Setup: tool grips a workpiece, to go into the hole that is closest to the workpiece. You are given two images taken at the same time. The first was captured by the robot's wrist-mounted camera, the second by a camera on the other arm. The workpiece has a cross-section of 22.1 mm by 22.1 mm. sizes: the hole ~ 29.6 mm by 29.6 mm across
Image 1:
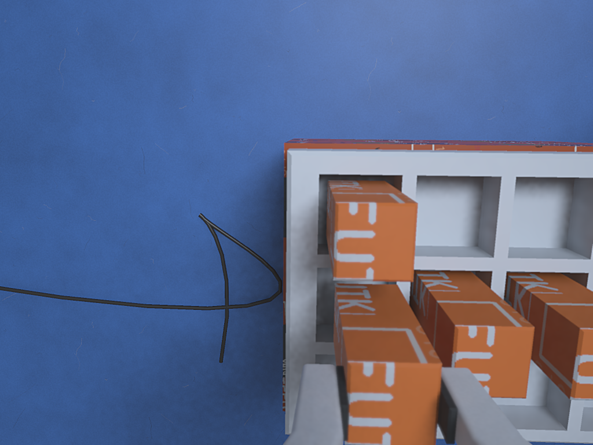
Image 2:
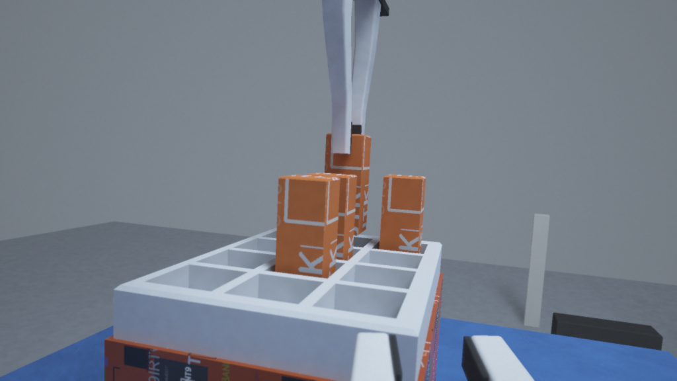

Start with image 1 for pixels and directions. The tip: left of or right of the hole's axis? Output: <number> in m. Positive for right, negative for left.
+0.003

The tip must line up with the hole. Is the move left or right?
left
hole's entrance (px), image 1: (355, 306)
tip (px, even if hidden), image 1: (364, 312)
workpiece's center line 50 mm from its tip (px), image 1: (387, 387)
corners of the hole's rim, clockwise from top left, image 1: (317, 267), (397, 269), (393, 343), (315, 342)
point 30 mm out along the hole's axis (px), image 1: (365, 342)
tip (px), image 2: (344, 231)
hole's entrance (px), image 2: (344, 240)
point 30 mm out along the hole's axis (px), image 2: (347, 192)
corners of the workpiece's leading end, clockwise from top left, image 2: (323, 232), (333, 227), (364, 230), (357, 235)
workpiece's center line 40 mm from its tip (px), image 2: (347, 165)
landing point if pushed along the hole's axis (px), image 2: (344, 241)
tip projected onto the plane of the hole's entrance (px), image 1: (362, 306)
